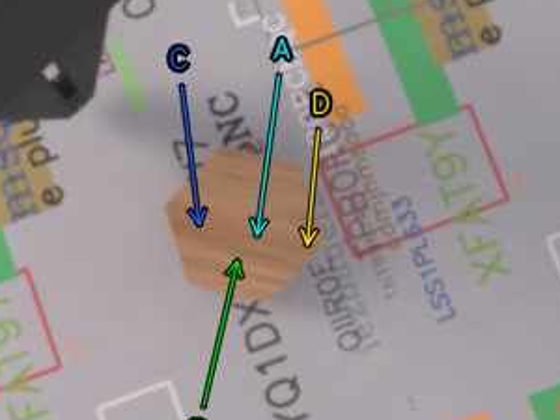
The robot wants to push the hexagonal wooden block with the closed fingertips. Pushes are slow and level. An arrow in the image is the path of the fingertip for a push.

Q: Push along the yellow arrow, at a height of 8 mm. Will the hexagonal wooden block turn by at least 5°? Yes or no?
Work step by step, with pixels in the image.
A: The push goes from (318, 129) to (307, 244).
In the image, it goes mostly down.
The center of mass is at (244, 225).
The push's line passes right of the center of mass.
Pushing down, right of the center of mass, turns it clockwise.
Answer: Yes
